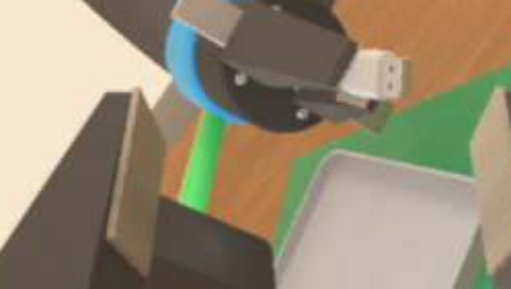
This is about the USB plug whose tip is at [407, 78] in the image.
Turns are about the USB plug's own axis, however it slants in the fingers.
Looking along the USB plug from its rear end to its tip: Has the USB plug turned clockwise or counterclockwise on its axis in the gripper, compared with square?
clockwise
